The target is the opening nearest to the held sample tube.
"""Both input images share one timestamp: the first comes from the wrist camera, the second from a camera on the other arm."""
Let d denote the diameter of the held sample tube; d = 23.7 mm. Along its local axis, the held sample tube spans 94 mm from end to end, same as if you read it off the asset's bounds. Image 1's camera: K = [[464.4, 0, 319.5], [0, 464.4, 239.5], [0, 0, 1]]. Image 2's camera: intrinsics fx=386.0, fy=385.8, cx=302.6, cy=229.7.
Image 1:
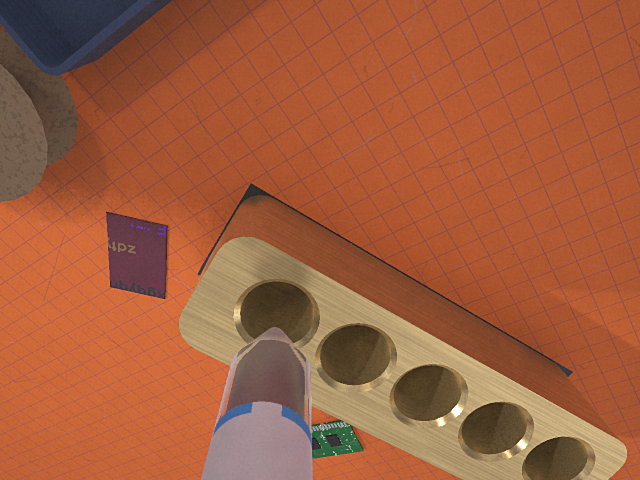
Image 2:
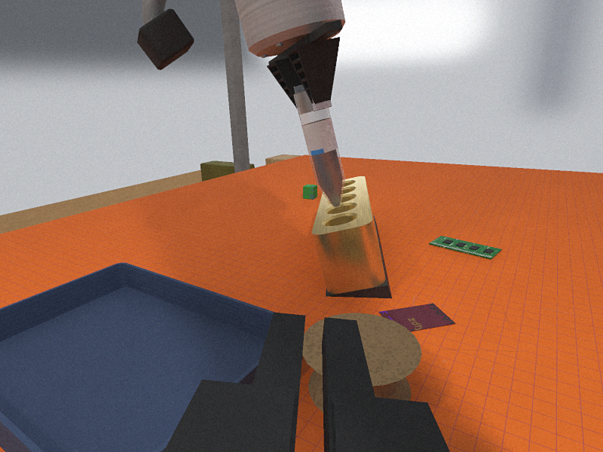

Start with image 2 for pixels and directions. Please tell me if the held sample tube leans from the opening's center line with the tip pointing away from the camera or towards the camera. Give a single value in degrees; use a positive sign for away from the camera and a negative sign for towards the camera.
0

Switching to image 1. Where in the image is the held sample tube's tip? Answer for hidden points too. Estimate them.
[274, 334]

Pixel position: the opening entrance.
[276, 317]

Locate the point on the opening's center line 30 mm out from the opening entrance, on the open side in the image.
[270, 369]

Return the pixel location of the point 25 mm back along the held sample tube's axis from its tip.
[269, 382]

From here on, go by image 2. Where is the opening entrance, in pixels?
[339, 219]

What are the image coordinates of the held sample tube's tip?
[336, 206]

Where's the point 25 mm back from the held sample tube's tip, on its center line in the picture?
[329, 177]

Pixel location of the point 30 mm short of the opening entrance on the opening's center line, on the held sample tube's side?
[331, 185]

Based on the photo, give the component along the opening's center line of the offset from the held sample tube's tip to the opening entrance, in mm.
11.2

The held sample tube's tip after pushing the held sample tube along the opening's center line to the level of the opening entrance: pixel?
[340, 219]

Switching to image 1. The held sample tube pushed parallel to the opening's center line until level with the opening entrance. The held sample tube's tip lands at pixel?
[276, 317]
